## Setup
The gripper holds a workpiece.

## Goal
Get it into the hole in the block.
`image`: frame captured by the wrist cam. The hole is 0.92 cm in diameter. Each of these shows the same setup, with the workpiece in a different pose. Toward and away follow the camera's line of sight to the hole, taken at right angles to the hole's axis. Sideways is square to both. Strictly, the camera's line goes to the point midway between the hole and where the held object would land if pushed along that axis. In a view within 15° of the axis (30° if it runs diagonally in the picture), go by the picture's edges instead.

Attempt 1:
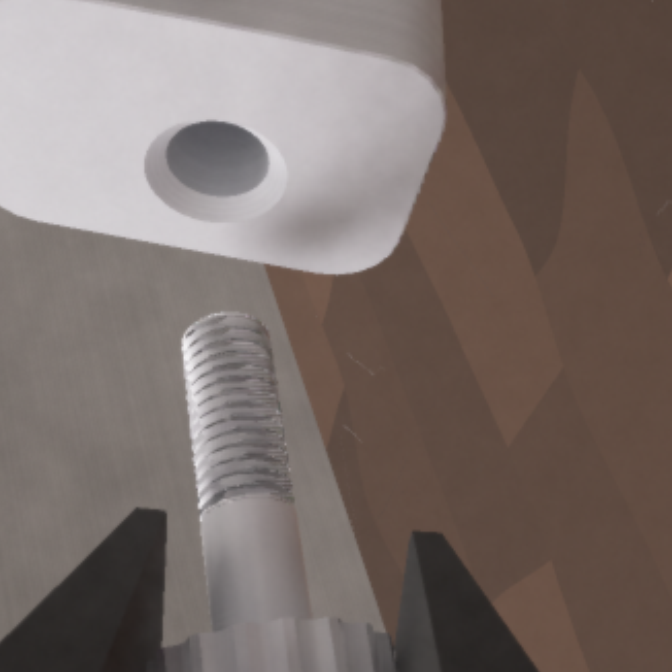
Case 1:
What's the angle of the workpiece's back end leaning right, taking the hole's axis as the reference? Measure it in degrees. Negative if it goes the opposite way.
12

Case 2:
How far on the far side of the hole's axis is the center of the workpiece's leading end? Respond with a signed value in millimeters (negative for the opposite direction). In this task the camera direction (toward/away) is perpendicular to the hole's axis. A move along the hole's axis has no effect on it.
11.0

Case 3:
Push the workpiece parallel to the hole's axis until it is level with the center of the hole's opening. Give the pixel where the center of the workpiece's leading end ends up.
(235, 260)

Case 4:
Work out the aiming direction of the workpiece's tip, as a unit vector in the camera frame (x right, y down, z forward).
[-0.11, -0.76, 0.65]

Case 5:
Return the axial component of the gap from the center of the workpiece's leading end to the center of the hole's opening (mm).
9.1

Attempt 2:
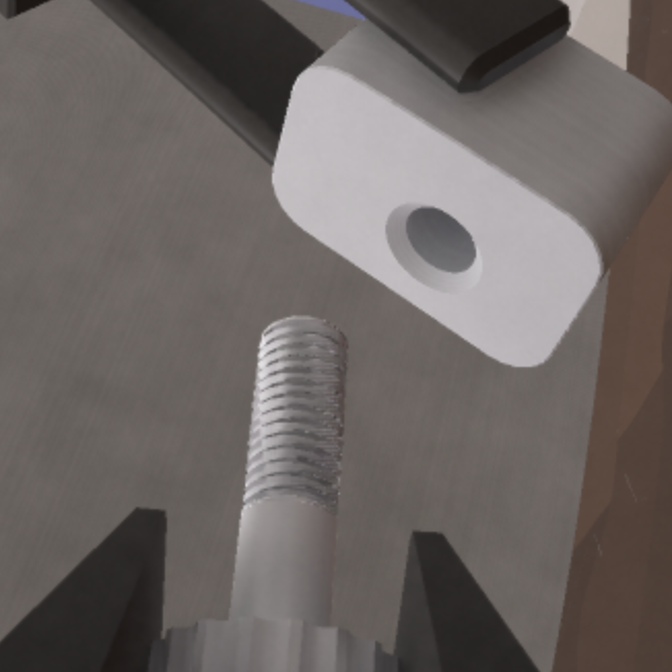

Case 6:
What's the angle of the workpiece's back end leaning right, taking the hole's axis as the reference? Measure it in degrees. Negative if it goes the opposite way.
29

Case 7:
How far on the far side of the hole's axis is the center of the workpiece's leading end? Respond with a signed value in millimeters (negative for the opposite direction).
-12.3

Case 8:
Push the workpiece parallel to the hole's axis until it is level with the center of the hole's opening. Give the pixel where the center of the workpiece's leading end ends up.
(457, 169)

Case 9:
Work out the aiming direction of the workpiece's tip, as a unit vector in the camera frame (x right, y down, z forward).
[0.10, -0.74, 0.66]

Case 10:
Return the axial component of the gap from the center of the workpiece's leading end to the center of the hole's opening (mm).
28.4

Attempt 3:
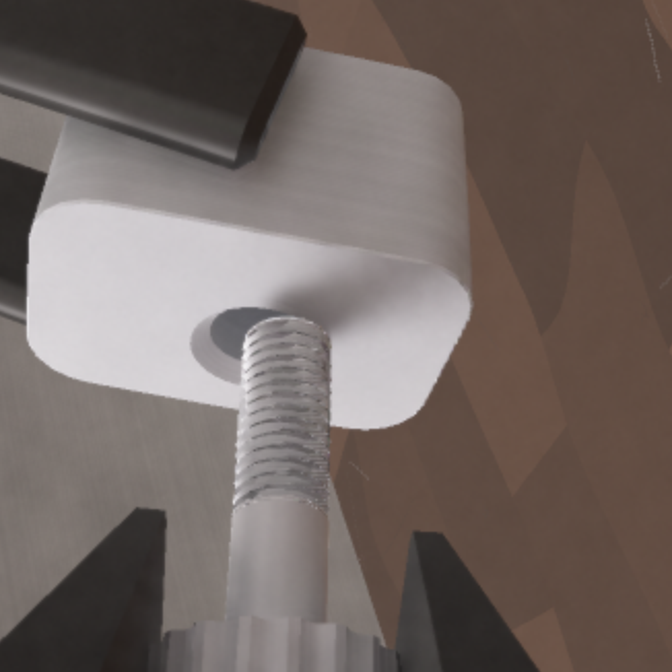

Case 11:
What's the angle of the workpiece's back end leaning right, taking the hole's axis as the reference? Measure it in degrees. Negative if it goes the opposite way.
2

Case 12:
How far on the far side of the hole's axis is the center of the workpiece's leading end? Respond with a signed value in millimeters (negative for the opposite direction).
-4.5

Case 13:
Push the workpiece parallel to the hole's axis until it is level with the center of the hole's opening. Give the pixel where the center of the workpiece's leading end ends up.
(289, 323)

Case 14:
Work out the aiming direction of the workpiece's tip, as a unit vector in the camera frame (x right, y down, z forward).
[0.06, -0.74, 0.67]

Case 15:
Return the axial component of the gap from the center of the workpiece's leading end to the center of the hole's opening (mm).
2.1

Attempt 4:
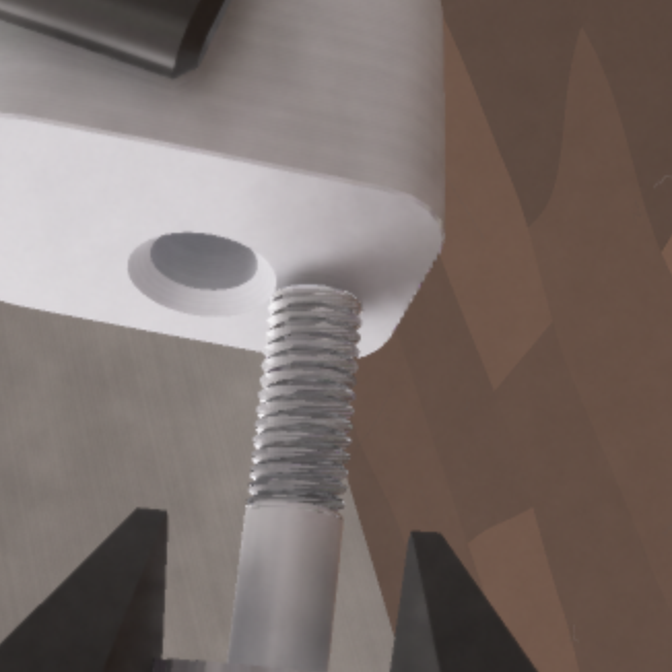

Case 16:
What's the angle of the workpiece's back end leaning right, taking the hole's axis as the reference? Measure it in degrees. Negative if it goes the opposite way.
0

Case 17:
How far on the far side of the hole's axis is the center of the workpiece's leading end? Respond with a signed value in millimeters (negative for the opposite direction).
0.5

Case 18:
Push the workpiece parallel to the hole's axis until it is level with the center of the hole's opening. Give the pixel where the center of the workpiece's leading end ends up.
(317, 293)

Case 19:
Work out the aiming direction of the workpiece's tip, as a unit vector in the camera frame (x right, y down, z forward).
[0.12, -0.91, 0.41]

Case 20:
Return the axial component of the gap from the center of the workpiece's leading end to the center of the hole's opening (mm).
0.8

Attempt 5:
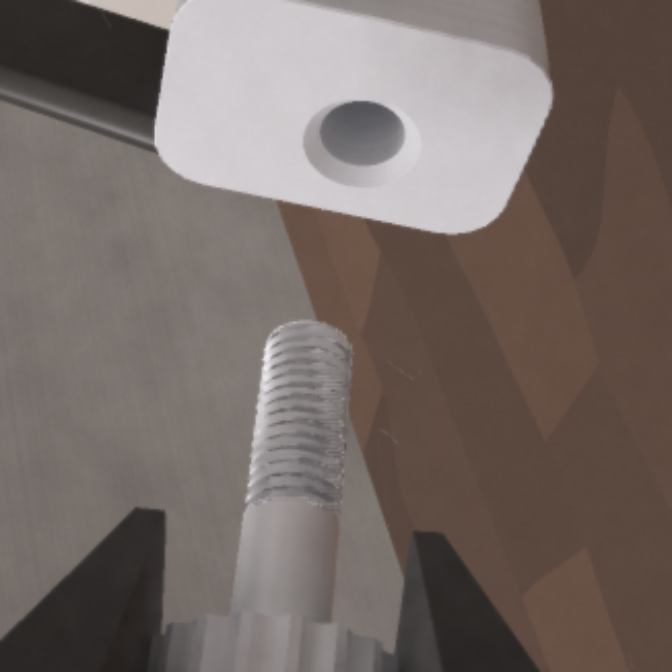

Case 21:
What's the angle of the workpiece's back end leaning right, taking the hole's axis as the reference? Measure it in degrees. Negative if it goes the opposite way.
0

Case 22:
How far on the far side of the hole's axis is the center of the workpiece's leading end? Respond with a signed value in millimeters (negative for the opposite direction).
0.6

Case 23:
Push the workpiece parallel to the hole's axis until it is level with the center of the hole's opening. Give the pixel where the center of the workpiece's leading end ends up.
(328, 145)

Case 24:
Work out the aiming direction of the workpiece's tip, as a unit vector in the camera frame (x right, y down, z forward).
[0.12, -0.72, 0.68]

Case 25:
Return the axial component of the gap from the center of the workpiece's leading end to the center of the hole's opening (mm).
27.4

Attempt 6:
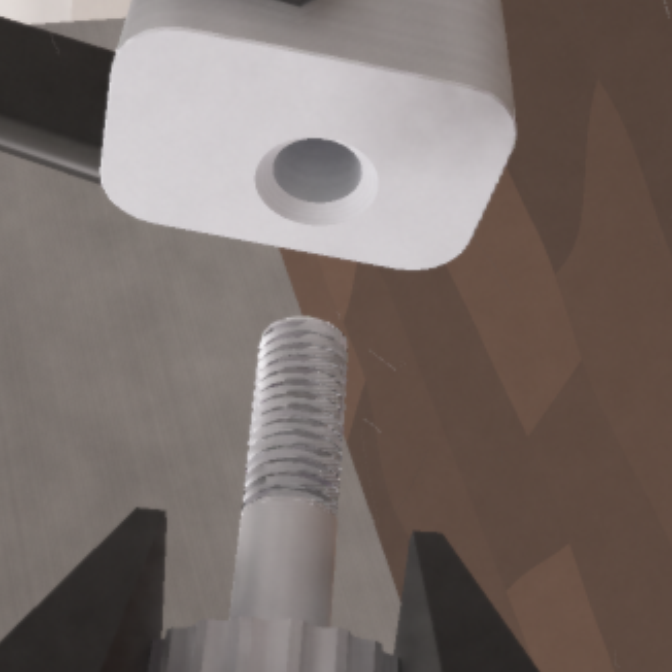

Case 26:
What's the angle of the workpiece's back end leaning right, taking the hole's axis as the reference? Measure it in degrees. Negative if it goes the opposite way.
0

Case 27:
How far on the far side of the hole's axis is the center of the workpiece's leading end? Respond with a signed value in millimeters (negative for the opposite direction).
0.0

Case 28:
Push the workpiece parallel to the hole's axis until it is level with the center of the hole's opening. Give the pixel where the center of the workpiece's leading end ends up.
(316, 182)

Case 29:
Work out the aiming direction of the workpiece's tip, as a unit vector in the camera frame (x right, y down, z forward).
[0.10, -0.74, 0.66]

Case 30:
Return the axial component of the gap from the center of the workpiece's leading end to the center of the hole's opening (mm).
20.2

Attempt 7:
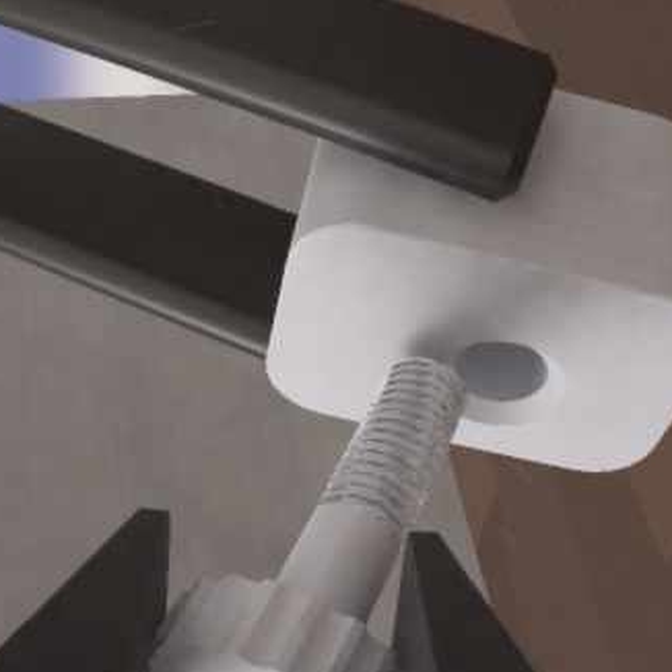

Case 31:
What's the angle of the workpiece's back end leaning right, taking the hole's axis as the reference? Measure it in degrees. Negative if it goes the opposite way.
-13

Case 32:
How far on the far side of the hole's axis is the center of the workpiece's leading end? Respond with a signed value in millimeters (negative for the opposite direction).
-2.2

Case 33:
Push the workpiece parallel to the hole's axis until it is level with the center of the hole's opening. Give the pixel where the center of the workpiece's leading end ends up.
(430, 364)

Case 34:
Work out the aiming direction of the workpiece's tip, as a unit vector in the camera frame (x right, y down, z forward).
[0.43, -0.57, 0.70]

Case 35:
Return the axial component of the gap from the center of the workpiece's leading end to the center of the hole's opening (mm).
2.9

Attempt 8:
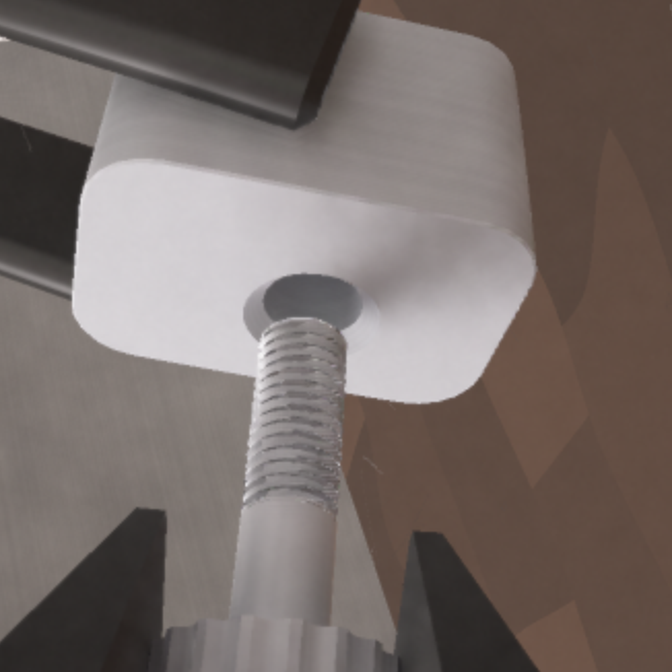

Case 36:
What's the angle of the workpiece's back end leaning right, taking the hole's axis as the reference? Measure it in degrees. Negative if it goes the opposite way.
0

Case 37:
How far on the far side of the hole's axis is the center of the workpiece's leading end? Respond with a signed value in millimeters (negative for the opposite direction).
0.0

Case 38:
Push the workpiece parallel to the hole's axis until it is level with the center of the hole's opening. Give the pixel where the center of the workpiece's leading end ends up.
(305, 318)

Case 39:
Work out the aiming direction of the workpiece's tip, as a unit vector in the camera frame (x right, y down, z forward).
[0.10, -0.74, 0.67]

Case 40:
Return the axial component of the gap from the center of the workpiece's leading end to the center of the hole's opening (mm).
2.7
